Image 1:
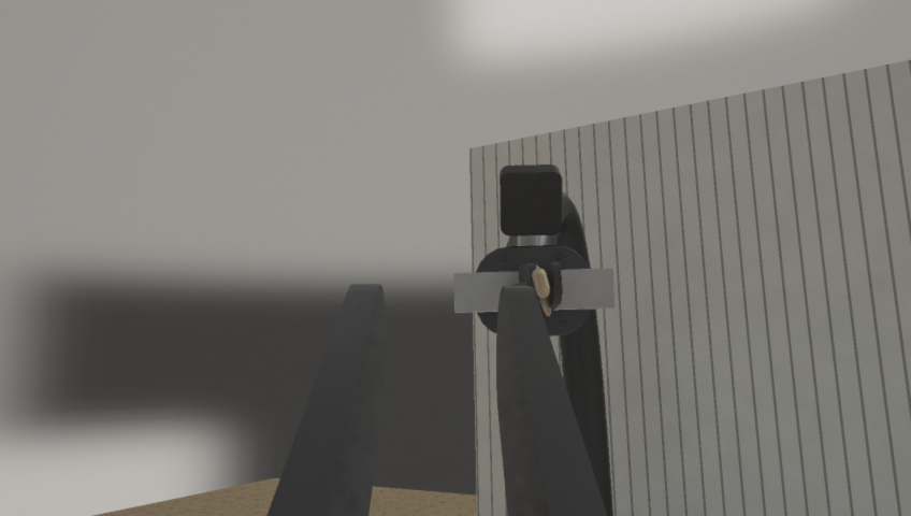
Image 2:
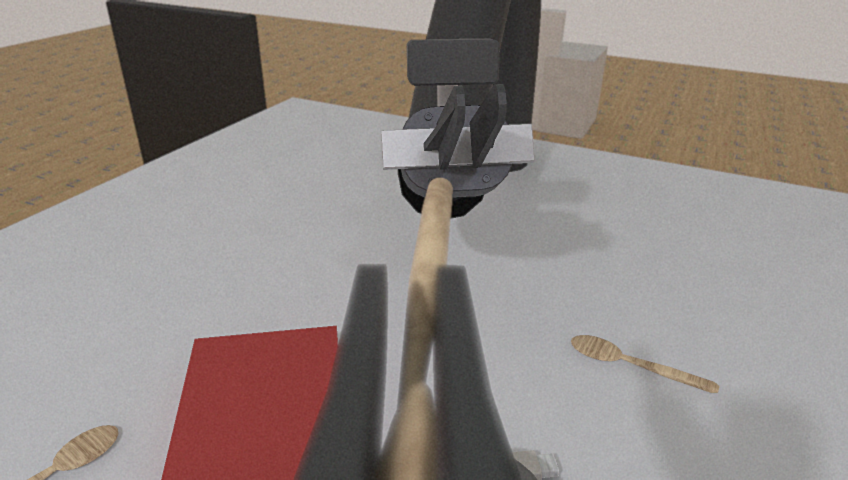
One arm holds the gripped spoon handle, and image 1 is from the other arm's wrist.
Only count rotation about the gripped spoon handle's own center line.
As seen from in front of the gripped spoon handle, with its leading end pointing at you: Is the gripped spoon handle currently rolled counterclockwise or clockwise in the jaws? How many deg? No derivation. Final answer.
counterclockwise, 12°

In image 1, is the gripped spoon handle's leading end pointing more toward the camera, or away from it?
toward

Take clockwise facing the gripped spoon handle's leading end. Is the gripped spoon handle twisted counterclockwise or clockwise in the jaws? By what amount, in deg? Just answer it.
counterclockwise, 12°

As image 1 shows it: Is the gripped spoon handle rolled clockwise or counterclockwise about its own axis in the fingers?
counterclockwise
